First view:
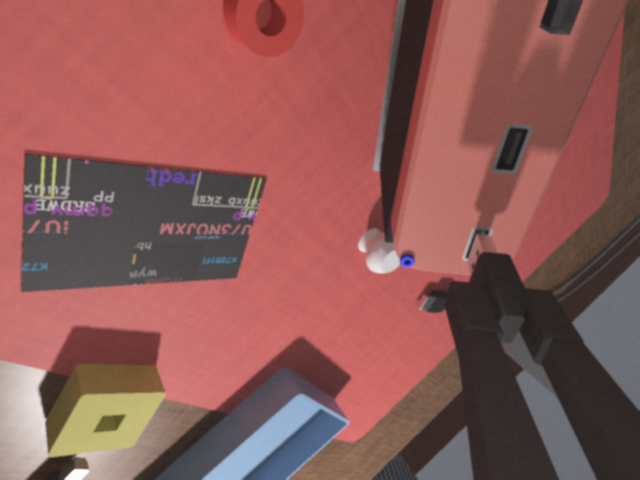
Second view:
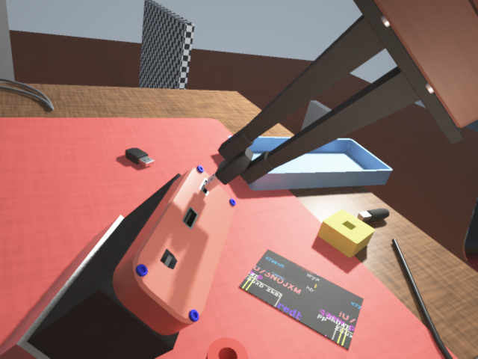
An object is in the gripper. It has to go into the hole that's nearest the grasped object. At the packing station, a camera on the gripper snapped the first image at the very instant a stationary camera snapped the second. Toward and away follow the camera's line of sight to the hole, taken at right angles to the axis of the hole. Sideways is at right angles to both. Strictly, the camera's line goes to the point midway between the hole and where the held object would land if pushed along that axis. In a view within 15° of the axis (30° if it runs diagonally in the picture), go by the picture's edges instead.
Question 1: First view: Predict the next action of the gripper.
It's lined up and straight, so push it straight in.
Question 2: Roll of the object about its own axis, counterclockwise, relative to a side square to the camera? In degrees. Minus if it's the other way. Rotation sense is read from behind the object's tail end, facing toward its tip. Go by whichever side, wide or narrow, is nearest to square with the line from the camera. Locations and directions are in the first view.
-30
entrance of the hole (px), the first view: (477, 244)
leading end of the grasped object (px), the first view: (478, 249)
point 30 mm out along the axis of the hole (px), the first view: (501, 311)
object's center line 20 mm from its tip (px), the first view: (493, 291)
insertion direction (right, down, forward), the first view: [0.08, -0.60, 0.79]
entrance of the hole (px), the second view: (205, 186)
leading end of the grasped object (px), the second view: (208, 184)
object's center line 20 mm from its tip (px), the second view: (231, 166)
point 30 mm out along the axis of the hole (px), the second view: (241, 159)
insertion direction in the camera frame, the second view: [-0.73, 0.53, 0.43]
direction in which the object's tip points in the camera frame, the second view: [-0.73, 0.53, 0.43]
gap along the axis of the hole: 2.2 mm
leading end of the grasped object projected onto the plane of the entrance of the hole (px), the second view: (206, 186)
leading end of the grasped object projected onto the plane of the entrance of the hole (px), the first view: (476, 244)
